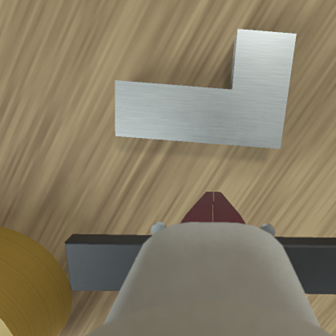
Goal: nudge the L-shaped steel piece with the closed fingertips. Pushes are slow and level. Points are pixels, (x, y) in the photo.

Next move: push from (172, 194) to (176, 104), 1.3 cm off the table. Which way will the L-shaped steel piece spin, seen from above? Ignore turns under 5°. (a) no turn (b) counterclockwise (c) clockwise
c
